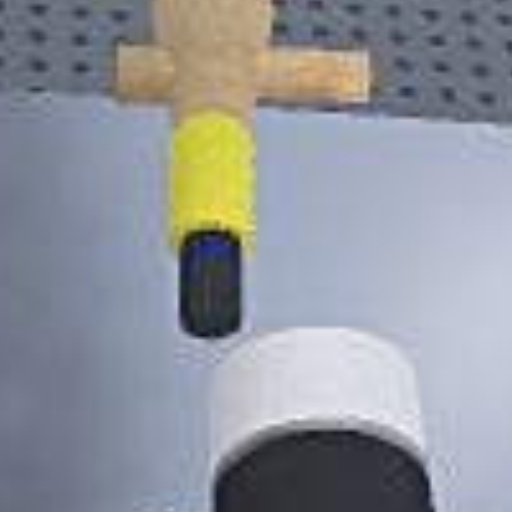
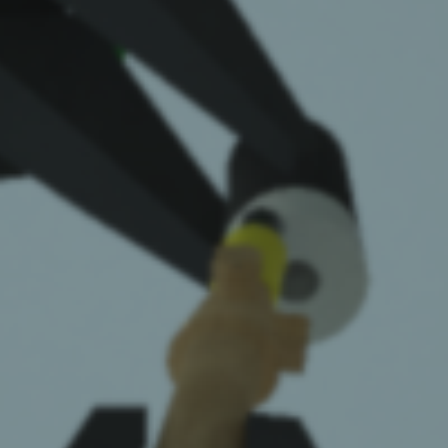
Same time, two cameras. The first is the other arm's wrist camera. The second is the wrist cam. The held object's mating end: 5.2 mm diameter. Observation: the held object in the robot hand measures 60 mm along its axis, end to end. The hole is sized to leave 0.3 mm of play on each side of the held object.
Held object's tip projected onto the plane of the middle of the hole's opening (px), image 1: (212, 358)
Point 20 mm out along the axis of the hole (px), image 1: (294, 212)
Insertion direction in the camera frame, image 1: [0.06, 0.81, -0.58]
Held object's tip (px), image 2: (262, 226)
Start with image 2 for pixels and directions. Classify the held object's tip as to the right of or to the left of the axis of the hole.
Left
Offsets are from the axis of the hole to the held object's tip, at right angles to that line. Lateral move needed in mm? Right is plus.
4 mm
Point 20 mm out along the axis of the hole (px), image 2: (302, 358)
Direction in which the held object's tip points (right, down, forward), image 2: [0.19, -0.43, 0.88]
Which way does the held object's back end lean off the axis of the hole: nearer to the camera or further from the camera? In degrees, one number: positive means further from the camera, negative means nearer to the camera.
1
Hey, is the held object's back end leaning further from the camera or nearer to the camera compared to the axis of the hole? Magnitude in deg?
Further, 1°
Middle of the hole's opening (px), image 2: (296, 281)
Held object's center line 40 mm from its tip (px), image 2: (213, 402)
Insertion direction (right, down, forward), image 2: [0.06, -0.41, 0.91]
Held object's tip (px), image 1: (210, 324)
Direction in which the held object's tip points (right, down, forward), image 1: [0.01, 0.88, -0.48]
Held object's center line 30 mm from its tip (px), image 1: (212, 39)
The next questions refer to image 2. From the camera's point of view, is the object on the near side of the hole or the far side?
The near side.
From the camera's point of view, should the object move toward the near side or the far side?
Toward the far side.
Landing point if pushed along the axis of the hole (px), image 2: (261, 215)
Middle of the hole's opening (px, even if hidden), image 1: (311, 391)
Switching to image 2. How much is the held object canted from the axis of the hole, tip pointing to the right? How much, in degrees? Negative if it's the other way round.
7
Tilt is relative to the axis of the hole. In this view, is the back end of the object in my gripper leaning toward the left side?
Yes
